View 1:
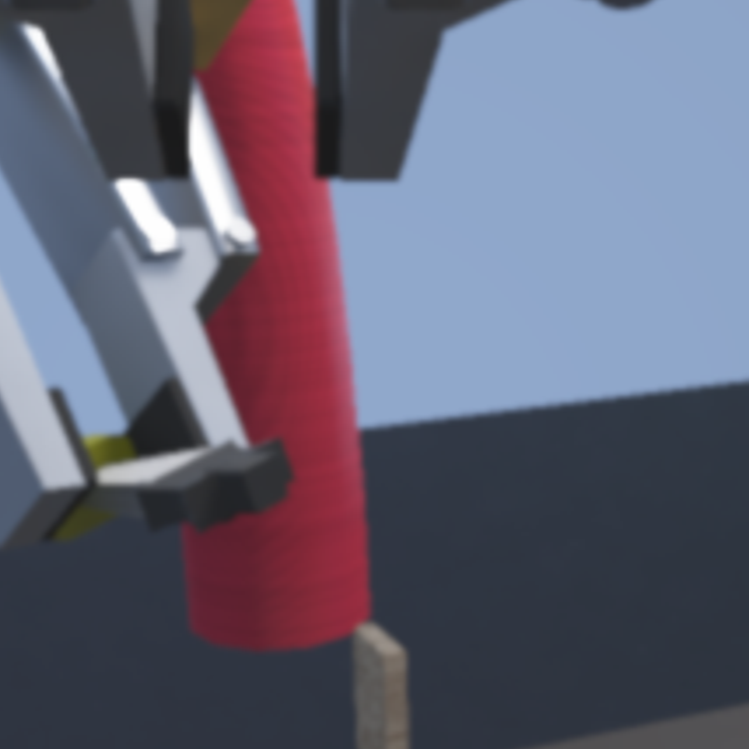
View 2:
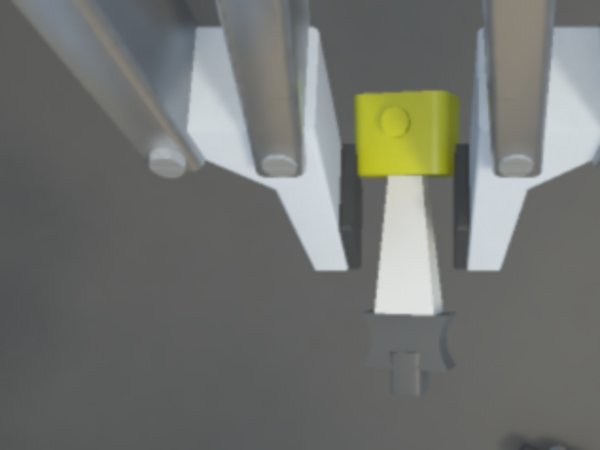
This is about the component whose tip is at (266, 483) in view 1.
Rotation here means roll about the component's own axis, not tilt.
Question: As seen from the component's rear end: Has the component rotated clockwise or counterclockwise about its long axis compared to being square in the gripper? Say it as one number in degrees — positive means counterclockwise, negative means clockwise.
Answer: -17
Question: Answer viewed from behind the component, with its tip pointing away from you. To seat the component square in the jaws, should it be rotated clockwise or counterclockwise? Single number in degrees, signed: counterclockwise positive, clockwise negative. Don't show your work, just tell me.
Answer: 17
